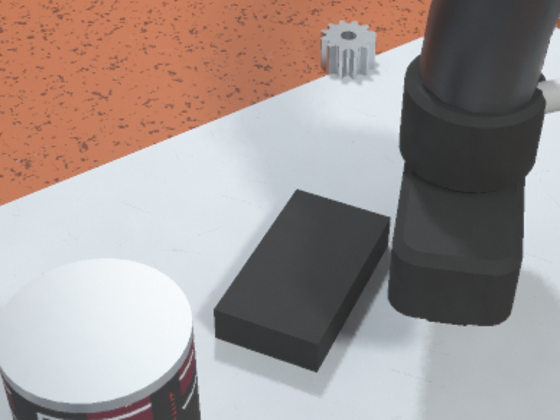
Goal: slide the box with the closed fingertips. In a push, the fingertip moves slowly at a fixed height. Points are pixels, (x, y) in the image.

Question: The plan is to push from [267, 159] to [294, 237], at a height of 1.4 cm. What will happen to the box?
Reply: It slides, and turns clockwise by about 15° (seen from above).
